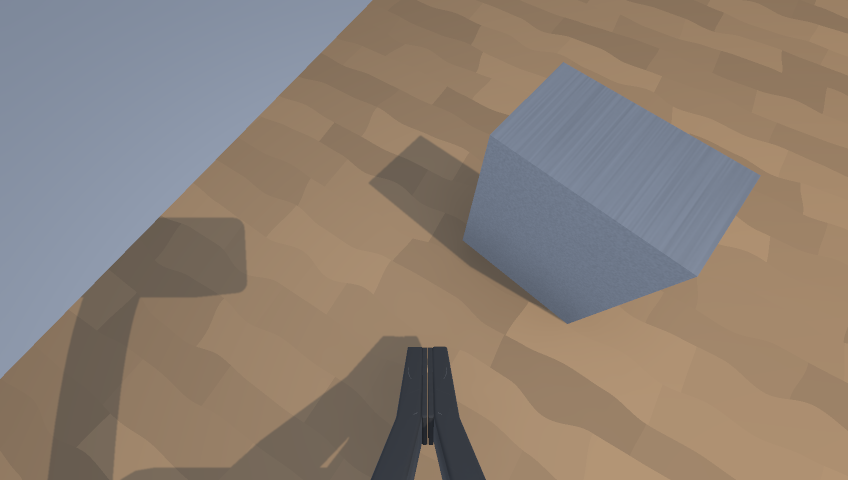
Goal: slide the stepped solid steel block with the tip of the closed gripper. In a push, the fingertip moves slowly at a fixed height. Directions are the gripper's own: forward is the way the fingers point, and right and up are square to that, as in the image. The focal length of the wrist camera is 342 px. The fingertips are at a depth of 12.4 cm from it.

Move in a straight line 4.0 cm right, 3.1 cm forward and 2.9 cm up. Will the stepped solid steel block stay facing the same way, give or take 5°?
Yes.

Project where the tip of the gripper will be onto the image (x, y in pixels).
(523, 248)
